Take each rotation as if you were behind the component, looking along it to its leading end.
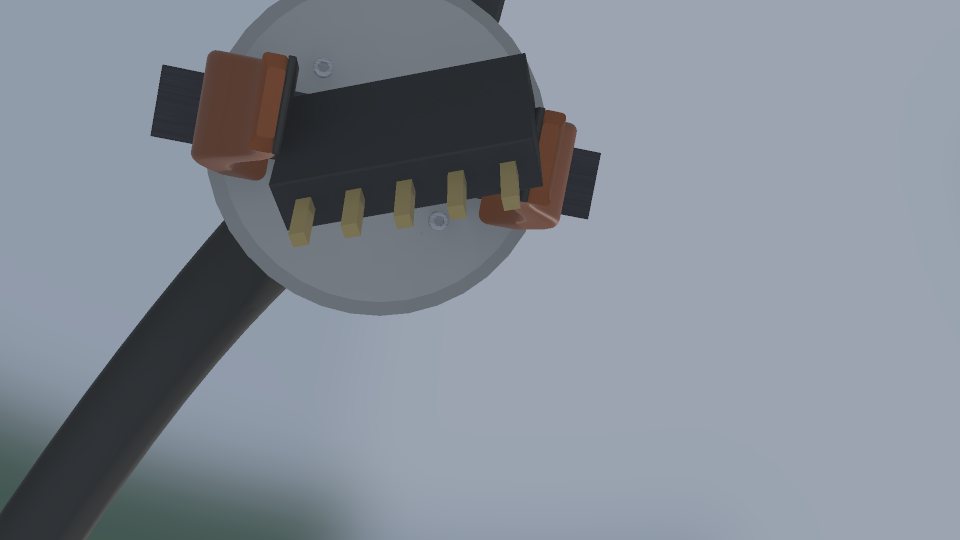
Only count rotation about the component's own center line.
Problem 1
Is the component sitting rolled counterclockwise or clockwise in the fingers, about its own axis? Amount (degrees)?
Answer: clockwise, 25°

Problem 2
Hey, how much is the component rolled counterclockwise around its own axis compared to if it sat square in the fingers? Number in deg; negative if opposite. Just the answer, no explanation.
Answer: -25
